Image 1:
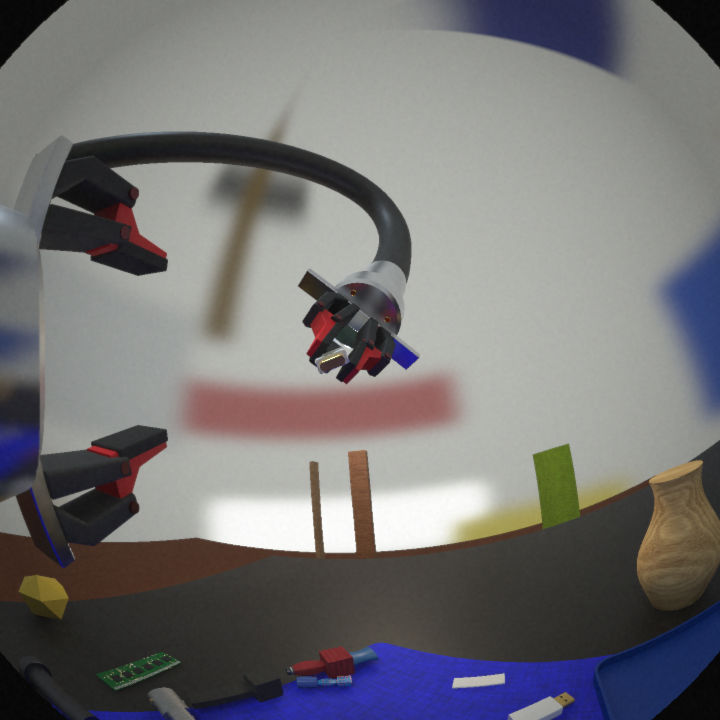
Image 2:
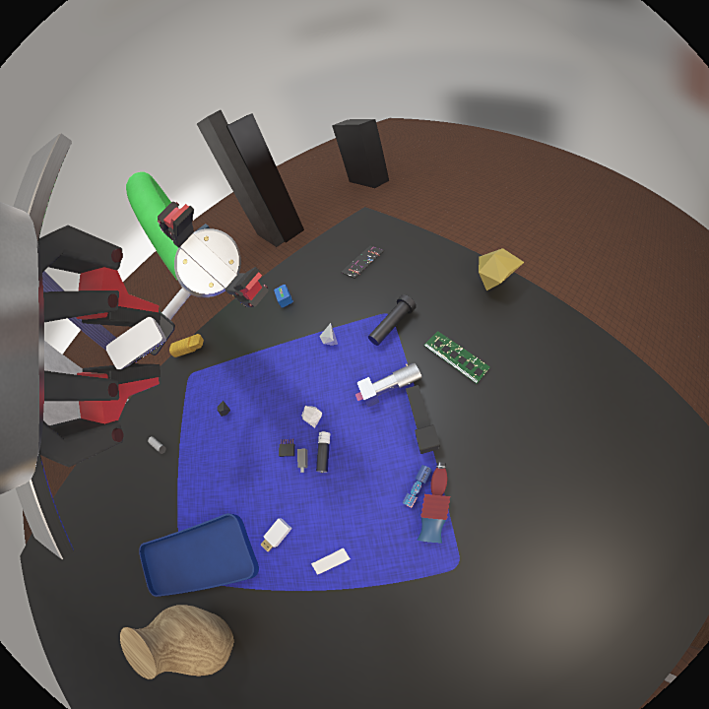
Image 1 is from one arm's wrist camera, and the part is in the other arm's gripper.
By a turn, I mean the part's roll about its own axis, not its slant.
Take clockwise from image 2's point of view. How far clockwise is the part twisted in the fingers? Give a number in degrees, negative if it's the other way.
-31
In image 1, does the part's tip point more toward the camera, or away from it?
Toward
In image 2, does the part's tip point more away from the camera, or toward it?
Away
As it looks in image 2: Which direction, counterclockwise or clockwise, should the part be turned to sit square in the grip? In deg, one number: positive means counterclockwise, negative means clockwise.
-31
